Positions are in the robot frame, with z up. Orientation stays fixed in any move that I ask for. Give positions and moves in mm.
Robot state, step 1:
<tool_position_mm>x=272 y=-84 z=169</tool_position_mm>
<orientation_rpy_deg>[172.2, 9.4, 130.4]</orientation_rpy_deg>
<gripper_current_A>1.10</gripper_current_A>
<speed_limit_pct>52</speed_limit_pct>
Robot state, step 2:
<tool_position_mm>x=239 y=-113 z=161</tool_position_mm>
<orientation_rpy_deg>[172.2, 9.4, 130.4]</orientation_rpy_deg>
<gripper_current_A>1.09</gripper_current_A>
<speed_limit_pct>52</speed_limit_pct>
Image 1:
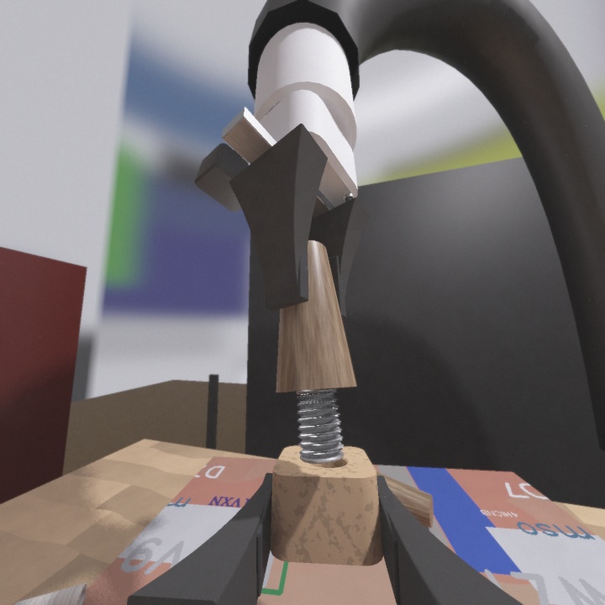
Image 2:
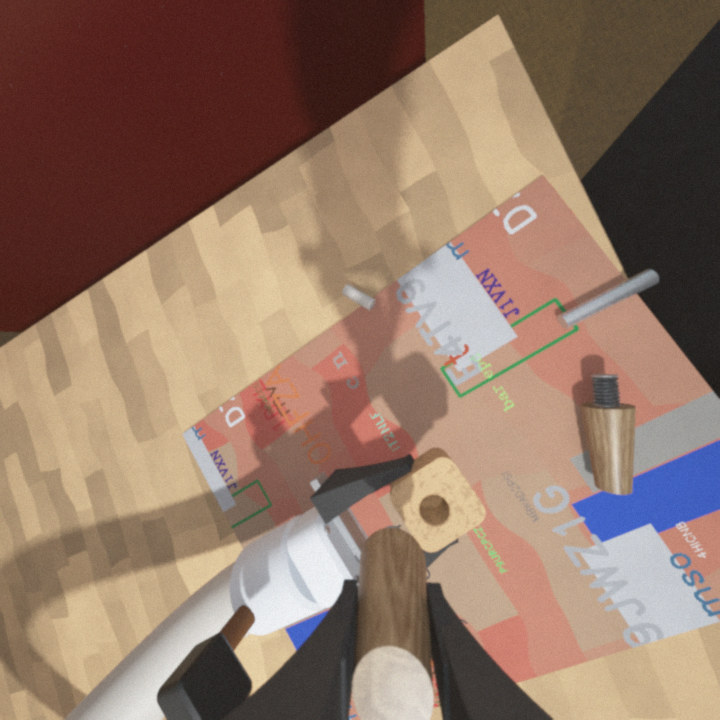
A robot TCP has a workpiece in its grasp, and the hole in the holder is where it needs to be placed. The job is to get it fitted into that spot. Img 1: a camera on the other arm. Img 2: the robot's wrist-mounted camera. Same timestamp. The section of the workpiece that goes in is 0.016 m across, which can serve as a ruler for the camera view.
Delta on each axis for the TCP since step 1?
x=-33 y=-29 z=-8
